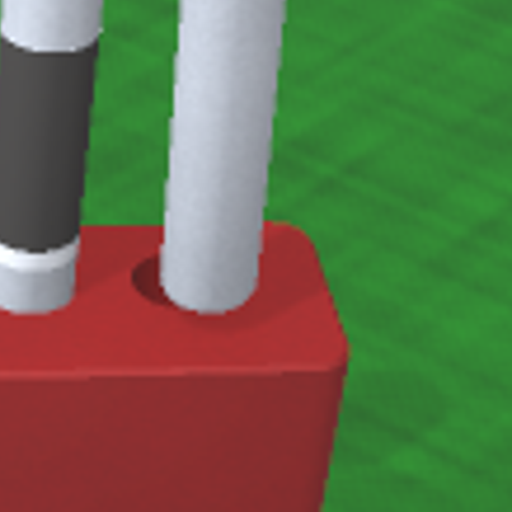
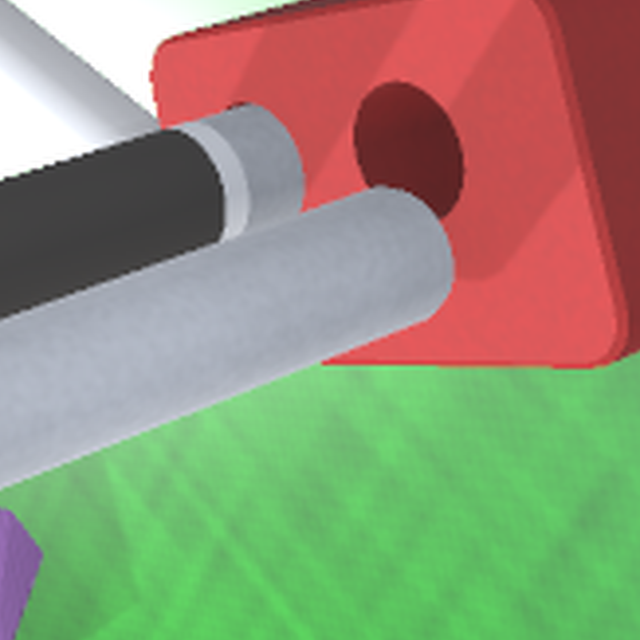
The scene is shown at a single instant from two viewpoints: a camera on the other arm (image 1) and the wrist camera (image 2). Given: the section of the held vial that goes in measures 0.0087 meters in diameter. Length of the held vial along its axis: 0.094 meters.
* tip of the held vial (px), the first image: (207, 287)
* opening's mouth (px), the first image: (180, 280)
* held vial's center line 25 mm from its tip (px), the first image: (228, 56)
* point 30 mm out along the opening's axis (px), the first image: (217, 2)
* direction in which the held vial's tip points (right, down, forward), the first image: [0.08, 0.75, 0.66]
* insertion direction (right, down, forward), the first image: [0.03, 0.76, 0.64]
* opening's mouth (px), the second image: (407, 153)
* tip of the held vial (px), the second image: (406, 250)
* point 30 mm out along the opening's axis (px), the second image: (27, 280)
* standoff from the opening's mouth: 3.1 mm
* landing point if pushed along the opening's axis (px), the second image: (442, 237)
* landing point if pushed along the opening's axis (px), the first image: (204, 314)
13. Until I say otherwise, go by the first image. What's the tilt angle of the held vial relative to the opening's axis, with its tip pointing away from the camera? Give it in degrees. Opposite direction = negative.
2
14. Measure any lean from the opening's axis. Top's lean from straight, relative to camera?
2° toward the camera.
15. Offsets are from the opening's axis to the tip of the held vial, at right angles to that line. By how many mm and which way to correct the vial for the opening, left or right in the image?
2.6 mm left
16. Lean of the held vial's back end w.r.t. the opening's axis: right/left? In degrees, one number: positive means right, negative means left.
-2
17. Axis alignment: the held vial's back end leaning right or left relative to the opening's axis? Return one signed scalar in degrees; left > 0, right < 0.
2
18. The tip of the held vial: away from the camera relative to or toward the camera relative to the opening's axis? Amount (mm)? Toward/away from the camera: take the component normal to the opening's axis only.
toward, 5.0 mm
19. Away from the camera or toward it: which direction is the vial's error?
Toward the camera.
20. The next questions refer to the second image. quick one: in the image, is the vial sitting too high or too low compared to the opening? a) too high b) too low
b
